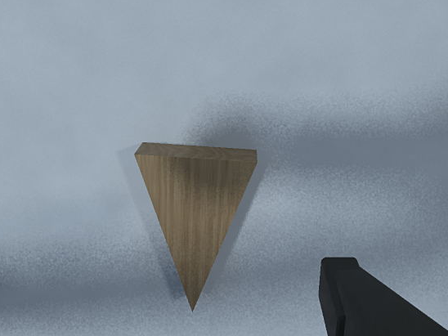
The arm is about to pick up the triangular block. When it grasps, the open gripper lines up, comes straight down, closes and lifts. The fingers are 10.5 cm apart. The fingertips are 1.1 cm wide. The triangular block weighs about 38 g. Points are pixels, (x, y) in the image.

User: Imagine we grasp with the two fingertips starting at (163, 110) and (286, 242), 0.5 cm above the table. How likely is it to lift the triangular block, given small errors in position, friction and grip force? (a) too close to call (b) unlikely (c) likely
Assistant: a
